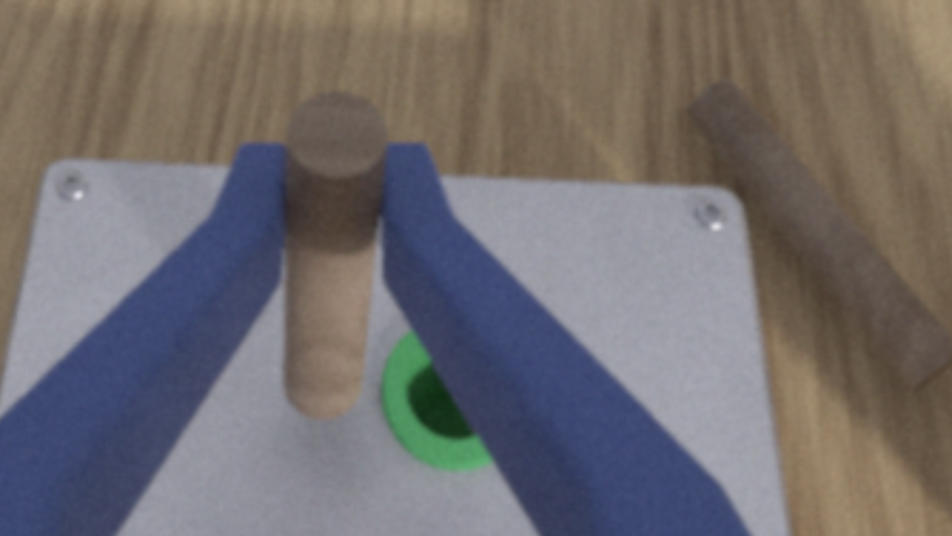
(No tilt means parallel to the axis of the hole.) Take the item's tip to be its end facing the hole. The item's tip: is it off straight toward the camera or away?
Toward, by 6°.
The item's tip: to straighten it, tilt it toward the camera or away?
Away, by 6°.
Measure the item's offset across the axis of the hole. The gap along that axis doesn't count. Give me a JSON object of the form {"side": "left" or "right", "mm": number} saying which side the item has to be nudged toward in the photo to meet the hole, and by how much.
{"side": "right", "mm": 17.3}
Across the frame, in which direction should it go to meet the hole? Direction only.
right
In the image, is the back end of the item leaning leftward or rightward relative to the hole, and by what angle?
Rightward, 2°
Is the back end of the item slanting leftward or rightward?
It slants rightward.
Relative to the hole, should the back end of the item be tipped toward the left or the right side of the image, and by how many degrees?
Toward the left side, 2 degrees
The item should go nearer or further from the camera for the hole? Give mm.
Further, 3.3 mm.
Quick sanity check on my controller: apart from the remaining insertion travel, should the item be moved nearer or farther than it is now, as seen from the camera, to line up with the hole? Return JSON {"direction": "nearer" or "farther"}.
{"direction": "farther"}
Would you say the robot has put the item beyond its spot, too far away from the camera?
No
